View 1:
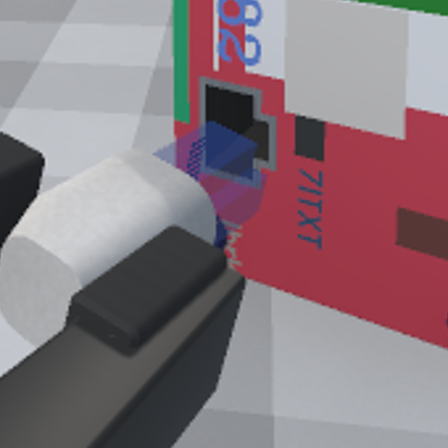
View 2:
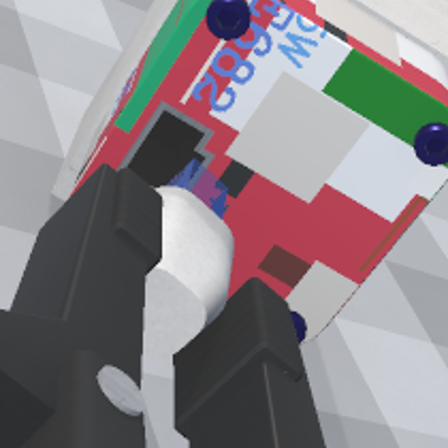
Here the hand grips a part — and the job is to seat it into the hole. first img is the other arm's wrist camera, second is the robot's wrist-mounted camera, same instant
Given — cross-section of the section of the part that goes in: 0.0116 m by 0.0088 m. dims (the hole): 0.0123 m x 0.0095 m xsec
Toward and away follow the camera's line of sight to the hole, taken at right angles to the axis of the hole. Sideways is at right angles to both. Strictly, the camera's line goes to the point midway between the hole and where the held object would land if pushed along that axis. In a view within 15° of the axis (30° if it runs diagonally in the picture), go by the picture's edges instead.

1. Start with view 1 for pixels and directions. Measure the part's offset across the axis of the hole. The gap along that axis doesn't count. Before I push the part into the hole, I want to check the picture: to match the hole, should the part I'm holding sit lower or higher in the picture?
higher
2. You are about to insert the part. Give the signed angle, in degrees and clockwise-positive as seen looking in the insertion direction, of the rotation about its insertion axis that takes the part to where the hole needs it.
-11°
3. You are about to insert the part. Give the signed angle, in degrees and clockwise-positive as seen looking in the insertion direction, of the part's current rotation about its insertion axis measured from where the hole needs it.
+11°
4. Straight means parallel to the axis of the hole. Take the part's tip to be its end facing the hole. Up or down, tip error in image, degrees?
Down 5°
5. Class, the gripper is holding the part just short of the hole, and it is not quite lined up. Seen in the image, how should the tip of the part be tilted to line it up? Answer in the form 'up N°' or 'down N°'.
up 5°
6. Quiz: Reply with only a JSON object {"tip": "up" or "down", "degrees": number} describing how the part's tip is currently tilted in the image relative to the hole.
{"tip": "down", "degrees": 5}
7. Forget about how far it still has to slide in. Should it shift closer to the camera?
No
